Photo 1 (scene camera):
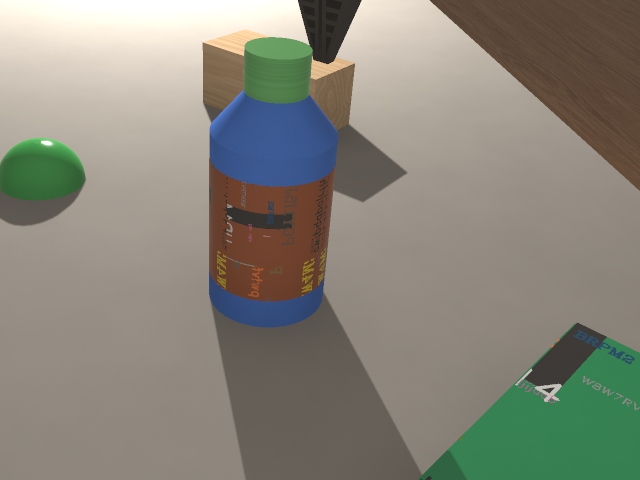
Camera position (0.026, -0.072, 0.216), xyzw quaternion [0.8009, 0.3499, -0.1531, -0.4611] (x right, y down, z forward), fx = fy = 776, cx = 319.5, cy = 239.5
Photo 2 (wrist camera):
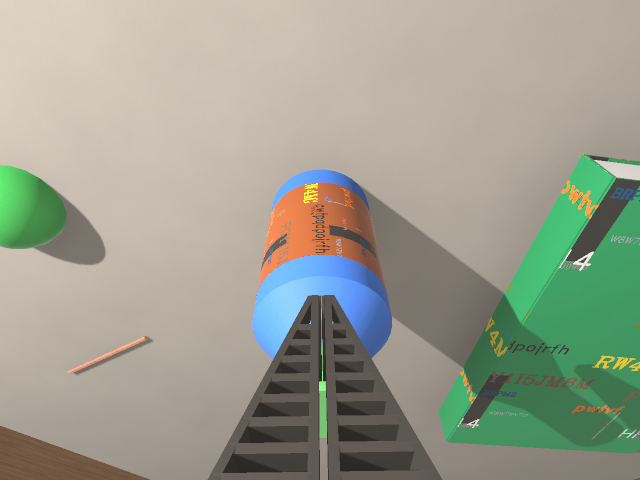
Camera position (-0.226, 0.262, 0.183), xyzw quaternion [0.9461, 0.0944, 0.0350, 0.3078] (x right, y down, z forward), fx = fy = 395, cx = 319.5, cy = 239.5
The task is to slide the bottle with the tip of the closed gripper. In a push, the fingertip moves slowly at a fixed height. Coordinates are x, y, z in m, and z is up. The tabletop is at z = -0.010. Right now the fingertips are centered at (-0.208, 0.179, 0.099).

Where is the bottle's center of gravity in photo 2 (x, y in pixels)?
(321, 271)

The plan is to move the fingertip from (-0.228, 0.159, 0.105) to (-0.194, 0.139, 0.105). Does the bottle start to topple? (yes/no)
yes
